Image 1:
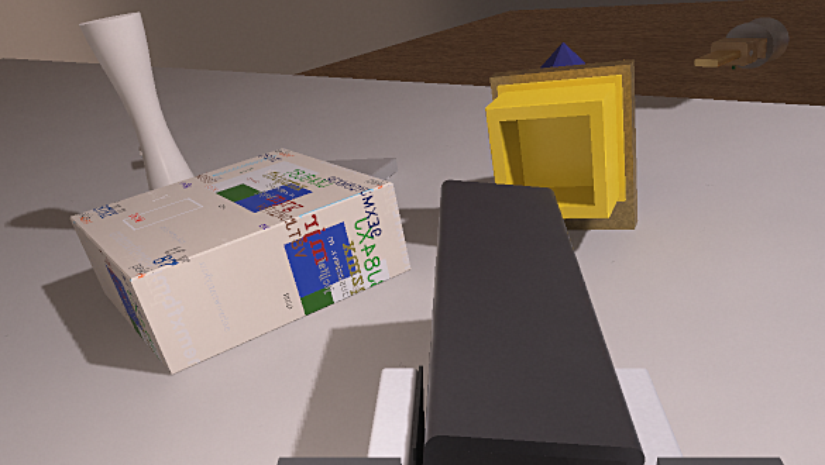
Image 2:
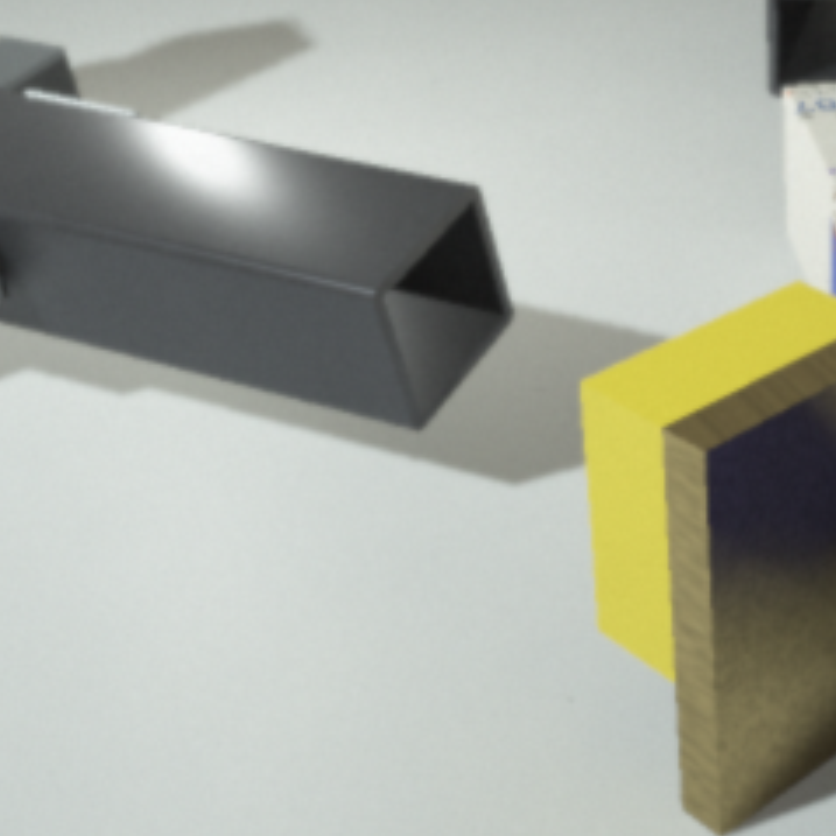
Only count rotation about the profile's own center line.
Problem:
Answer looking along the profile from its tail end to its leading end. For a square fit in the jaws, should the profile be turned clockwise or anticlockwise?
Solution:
Anticlockwise

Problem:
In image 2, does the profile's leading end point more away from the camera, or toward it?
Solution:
Toward

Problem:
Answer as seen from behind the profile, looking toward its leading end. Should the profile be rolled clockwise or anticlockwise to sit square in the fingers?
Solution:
Anticlockwise

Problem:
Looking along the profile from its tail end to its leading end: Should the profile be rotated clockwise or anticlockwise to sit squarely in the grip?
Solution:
Anticlockwise

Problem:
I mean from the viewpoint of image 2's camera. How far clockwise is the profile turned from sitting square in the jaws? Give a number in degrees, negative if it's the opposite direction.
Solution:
-5

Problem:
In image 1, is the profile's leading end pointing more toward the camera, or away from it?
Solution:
Away
